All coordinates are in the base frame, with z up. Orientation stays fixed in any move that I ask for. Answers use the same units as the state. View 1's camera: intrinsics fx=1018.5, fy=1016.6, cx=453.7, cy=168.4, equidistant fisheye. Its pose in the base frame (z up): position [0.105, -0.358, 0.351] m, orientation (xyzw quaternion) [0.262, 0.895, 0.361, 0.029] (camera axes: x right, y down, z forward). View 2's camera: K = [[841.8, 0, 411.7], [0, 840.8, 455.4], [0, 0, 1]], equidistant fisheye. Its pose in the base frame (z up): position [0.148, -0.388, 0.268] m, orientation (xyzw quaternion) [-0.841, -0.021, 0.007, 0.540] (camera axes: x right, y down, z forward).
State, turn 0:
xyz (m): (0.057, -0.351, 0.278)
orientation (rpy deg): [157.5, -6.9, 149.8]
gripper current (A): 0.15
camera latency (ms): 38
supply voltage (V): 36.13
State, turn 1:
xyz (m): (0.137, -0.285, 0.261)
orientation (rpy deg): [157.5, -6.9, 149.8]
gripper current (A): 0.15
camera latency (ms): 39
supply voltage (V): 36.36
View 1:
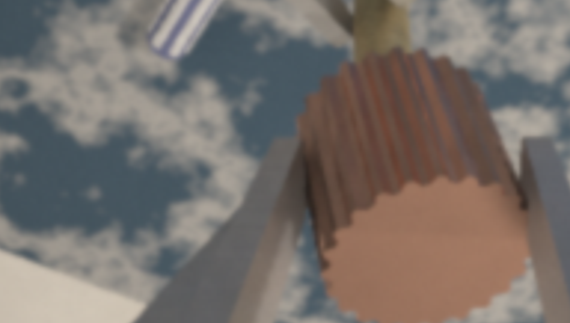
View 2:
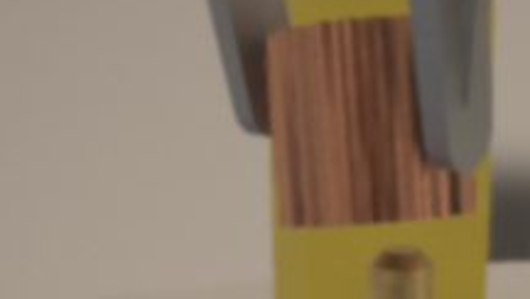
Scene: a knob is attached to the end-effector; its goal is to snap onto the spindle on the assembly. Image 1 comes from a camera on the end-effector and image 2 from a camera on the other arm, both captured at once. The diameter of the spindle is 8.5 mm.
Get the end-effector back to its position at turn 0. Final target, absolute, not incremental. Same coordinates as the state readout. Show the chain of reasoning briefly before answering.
Now at (0.137, -0.285, 0.261)
Move by (-0.080, -0.066, 0.017)
x: 0.137 - 0.080 = 0.057
y: -0.285 - 0.066 = -0.351
z: 0.261 + 0.017 = 0.278
Answer: (0.057, -0.351, 0.278)
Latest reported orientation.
[157.5, -6.9, 149.8]
